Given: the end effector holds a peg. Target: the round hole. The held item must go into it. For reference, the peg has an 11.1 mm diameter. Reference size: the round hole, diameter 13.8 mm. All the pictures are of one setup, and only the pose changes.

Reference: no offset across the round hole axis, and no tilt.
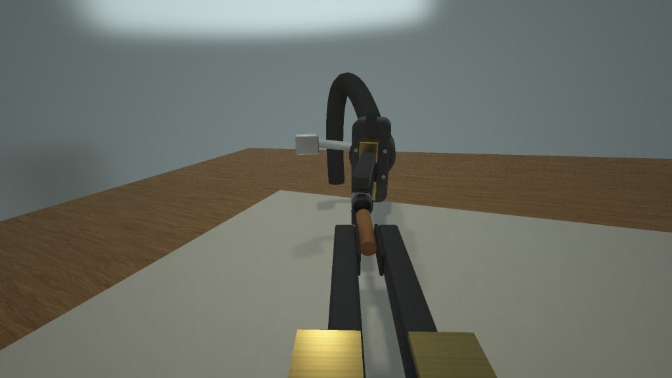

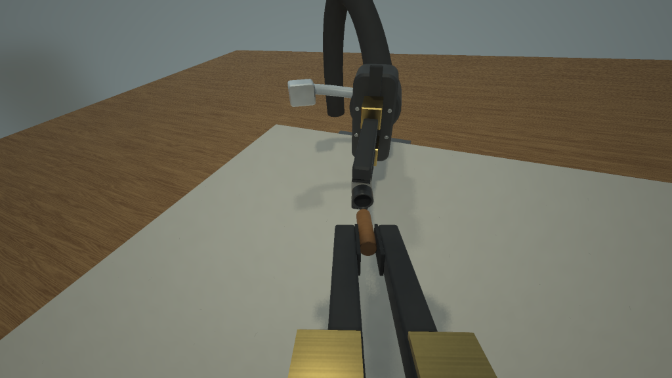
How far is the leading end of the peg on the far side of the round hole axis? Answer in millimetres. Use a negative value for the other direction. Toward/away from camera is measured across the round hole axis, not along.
4
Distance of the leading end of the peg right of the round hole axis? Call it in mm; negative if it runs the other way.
0

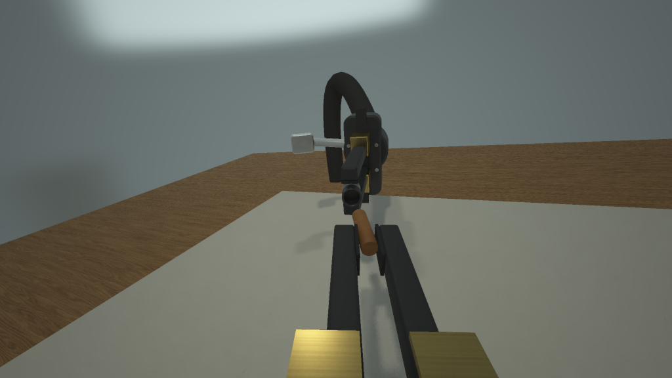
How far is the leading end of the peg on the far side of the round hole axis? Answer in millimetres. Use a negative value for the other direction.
3
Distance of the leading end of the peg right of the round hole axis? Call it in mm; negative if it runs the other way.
5

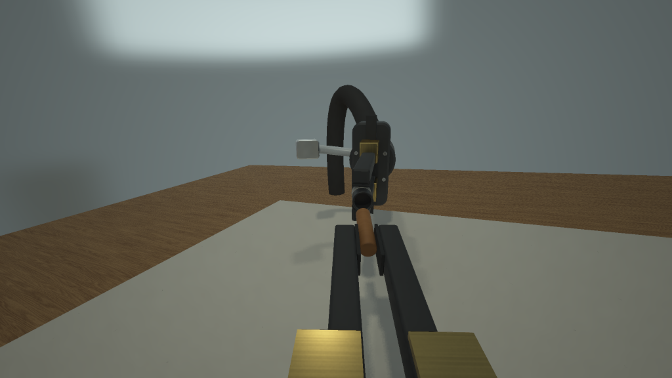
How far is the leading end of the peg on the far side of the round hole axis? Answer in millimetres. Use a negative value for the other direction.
5
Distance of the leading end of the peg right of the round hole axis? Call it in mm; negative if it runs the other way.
-2

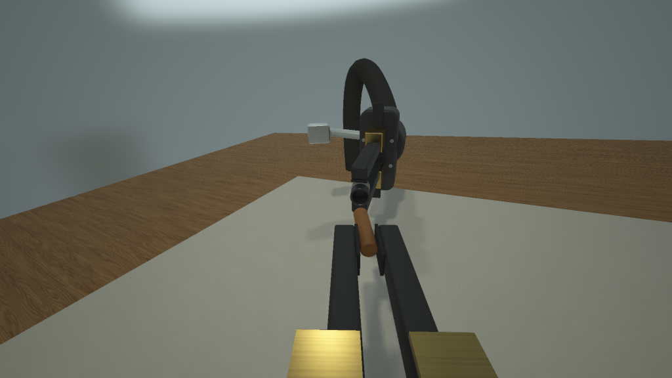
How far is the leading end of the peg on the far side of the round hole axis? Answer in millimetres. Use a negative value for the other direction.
-1
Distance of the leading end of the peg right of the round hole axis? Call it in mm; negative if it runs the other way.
1

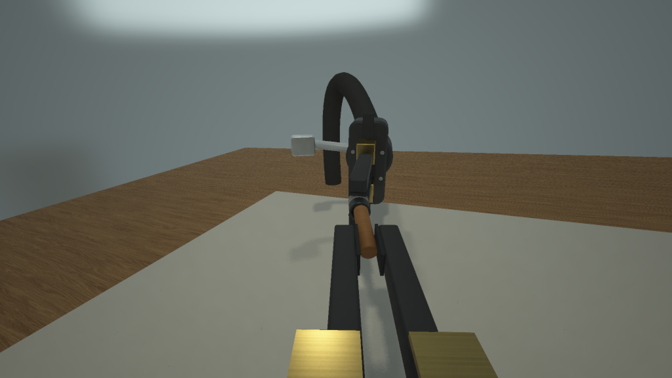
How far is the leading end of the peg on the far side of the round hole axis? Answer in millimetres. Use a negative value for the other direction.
-5
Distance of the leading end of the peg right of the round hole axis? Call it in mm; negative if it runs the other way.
1

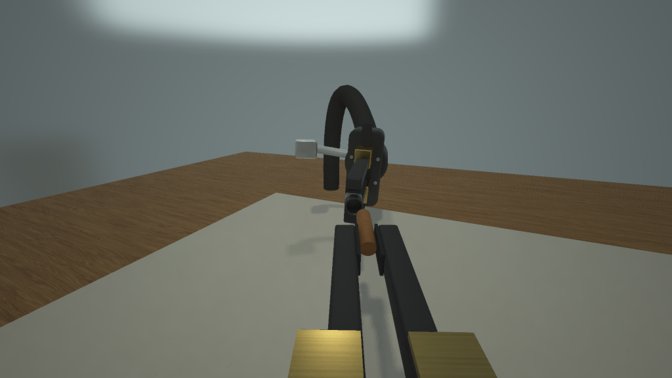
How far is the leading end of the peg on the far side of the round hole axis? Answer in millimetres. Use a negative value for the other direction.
-8
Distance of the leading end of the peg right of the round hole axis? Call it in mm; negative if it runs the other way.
7

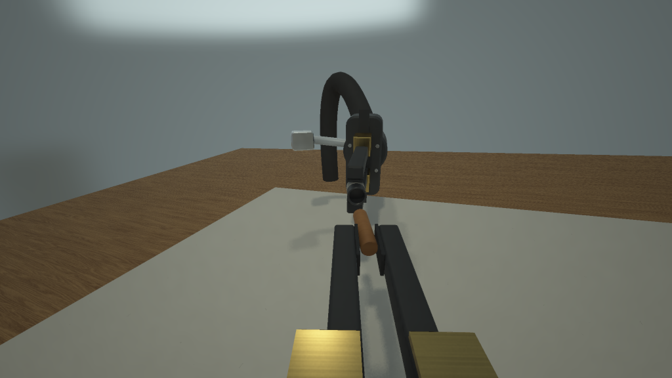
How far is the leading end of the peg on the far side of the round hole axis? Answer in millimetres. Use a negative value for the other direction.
2
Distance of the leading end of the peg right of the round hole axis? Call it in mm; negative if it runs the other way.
0
